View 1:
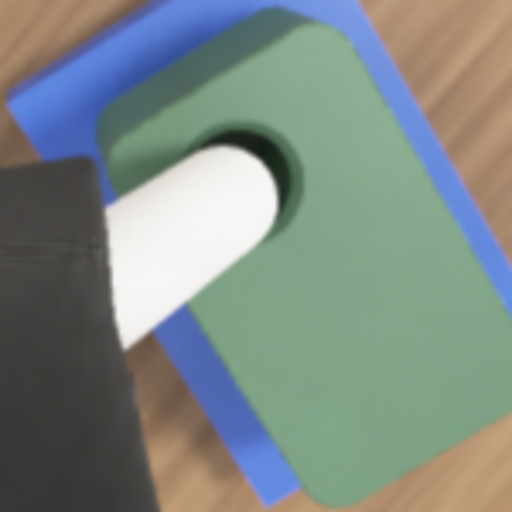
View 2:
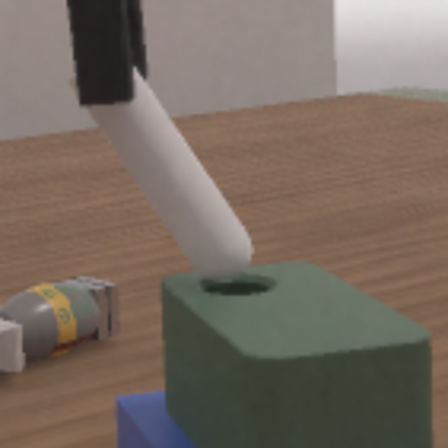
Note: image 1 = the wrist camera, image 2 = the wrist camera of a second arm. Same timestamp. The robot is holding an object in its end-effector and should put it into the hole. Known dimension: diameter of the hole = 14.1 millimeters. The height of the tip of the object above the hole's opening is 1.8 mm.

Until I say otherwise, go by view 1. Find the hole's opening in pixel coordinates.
[239, 185]

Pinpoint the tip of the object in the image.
[242, 186]

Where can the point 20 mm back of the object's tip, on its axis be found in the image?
[175, 233]

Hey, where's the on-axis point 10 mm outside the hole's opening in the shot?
[252, 202]

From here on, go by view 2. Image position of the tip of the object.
[237, 275]

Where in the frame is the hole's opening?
[237, 284]

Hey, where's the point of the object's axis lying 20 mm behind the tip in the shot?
[183, 195]

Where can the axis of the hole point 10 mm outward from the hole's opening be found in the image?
[235, 237]

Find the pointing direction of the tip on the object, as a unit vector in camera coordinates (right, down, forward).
[0.56, 0.83, 0.00]

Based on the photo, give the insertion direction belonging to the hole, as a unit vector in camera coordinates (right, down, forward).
[0.05, 0.99, 0.11]

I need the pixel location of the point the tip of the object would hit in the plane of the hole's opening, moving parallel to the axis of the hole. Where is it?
[237, 284]

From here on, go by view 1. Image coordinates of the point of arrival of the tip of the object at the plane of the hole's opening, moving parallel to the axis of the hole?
[240, 183]

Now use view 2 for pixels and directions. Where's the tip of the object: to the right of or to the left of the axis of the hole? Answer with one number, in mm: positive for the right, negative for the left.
0

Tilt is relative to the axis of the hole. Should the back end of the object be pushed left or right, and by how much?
Right, 31.8°

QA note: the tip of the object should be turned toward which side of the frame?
Left
